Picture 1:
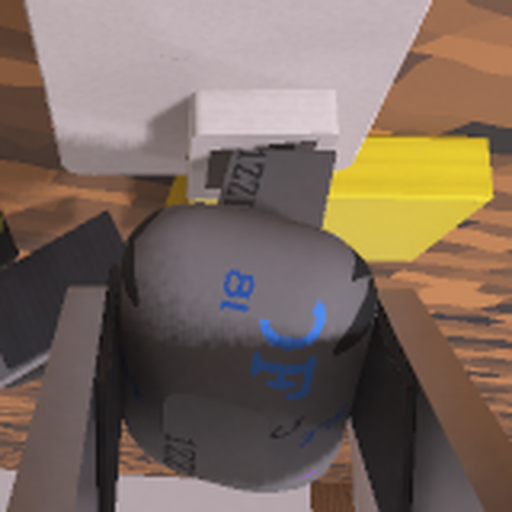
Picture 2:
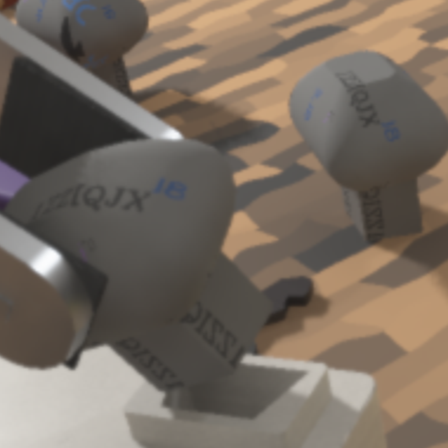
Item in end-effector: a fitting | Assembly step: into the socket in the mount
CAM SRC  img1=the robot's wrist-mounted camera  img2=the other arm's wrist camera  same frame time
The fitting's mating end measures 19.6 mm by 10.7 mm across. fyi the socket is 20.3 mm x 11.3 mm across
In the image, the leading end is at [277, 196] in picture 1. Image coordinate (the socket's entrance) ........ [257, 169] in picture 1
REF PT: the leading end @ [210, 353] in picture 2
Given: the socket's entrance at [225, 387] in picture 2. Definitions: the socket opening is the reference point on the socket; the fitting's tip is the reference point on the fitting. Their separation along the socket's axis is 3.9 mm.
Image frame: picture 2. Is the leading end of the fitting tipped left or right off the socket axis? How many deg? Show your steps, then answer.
Leading end at [210, 353]
30 mm back along its center line: [49, 201]
If it were straight, that would be at [157, 148]
The difference has a component of 118.2 px left
At about 8.46 px/mm, that's 118.2 / 8.46 = 14.0 mm
Its back end leans asin(14.0 / 30) = 28° that way, so its leading end points right
So: right, 28°
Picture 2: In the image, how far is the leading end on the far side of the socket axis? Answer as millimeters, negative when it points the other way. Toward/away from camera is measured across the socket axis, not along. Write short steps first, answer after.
Picture 2: leading end at [210, 353], socket at [225, 387]
Picture 1: leading end at [277, 196], socket at [257, 169]
Let g be the gap along the axis, d the offset away from picture 2's camera, and s the offset to the right in picture 2
s ≈ -0.7 mm
In picture 2 it looks 4.8 mm out along the axis: 0.82 g + 0.57 d = 4.8
In picture 1 it looks 2.1 mm across the axis (right is positive): 0.87 d + 0.5 s = 2.1
Solving: g = 3.9 mm, d = 2.8 mm
So: 2.8
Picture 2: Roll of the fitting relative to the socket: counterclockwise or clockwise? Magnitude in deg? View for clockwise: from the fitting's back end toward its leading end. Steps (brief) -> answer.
Across its leading end, its midline runs from [198, 383] to [222, 325]
Matched to the socket, that would run from [197, 383] to [223, 325]
So it's rolled about 2° counterclockwise
So: counterclockwise, 2°
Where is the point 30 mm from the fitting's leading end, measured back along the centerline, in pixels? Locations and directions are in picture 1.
[217, 432]
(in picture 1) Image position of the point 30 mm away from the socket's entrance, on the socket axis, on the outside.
[269, 441]
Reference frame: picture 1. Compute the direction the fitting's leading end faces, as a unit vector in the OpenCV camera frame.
[0.30, -0.71, 0.64]
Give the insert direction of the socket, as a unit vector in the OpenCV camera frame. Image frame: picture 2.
[0.15, 0.79, 0.59]
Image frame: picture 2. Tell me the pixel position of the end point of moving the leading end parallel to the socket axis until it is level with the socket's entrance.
[216, 377]
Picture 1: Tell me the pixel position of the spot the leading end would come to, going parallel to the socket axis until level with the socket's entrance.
[276, 163]
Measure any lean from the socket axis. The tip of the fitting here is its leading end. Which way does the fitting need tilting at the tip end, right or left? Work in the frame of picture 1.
Left
